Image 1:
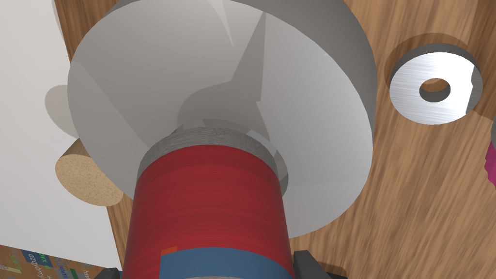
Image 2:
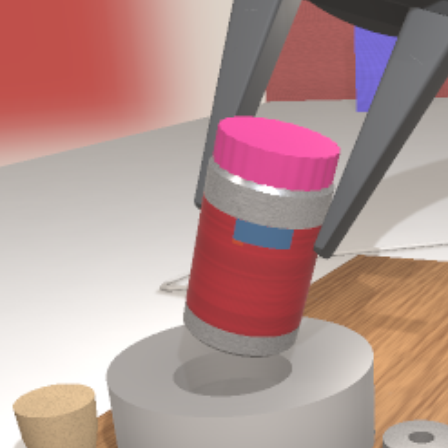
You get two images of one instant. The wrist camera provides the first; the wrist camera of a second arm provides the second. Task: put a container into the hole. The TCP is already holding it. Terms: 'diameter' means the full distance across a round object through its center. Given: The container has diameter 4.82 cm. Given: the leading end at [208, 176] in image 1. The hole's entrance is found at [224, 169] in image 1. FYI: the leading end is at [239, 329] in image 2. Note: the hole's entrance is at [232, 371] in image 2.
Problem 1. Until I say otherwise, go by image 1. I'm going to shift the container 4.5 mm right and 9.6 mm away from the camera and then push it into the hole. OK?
No. Tilt the container's rear end 16° left and 6° away from the camera, pivoting on its leading end. Then make that move, and push it straight in.
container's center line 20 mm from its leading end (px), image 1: [208, 221]
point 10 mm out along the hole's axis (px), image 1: [217, 188]
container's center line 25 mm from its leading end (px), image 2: [250, 275]
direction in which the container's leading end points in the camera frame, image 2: [-0.20, 0.83, 0.52]
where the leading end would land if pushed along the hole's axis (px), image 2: [242, 361]
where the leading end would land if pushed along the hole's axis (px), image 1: [220, 149]
